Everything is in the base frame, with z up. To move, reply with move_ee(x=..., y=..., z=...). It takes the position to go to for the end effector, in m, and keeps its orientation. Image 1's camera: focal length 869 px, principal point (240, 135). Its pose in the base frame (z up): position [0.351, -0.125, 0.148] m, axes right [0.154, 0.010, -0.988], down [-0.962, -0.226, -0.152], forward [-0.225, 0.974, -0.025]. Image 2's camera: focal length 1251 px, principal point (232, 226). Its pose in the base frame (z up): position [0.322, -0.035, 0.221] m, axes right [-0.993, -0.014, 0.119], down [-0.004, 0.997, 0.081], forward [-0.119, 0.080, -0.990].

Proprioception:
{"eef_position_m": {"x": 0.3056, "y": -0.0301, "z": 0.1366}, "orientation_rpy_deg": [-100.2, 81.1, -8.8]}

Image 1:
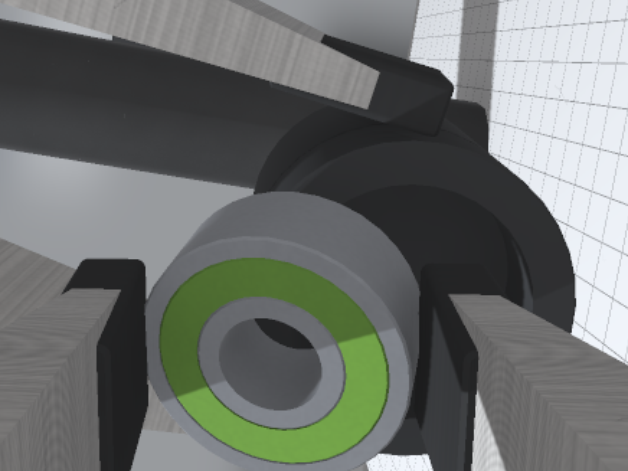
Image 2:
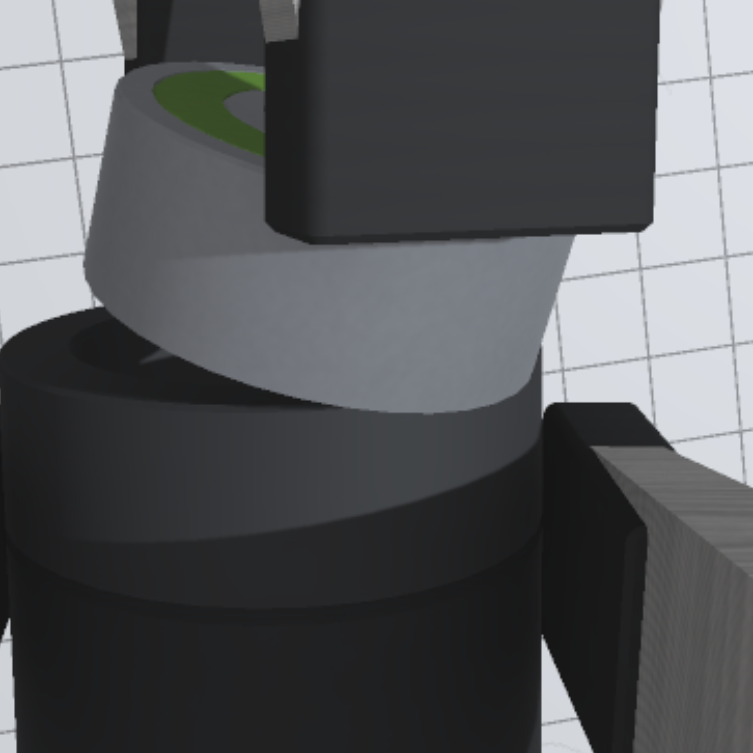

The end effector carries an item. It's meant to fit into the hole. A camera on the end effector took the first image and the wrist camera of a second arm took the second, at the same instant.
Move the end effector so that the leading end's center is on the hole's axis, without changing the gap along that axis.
move_ee(x=0.3064, y=-0.0306, z=0.1215)

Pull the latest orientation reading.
[-100.2, 81.1, -8.8]

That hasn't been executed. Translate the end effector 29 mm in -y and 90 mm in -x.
move_ee(x=0.2156, y=-0.0591, z=0.1366)
